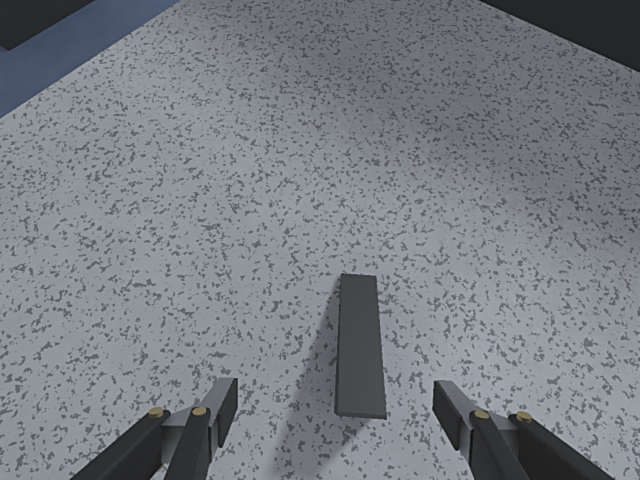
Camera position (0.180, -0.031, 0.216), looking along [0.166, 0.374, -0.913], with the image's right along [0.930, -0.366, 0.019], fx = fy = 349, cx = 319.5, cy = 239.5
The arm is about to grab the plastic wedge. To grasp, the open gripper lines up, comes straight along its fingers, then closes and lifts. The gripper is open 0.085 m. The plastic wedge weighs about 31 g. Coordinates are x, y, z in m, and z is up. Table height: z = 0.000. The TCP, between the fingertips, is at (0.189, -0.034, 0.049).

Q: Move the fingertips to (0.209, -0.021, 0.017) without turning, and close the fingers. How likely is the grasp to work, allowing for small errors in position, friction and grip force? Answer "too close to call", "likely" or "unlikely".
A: likely

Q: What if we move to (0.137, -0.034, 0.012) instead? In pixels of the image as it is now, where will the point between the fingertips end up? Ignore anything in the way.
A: (236, 435)

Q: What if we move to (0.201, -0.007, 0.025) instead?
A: (334, 334)

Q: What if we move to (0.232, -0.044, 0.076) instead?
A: (456, 376)

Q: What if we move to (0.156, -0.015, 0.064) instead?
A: (244, 379)

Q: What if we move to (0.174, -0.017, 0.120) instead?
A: (274, 352)

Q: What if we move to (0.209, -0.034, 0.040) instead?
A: (372, 377)

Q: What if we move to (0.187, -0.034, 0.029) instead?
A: (328, 396)

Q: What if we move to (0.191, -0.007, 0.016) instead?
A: (315, 343)
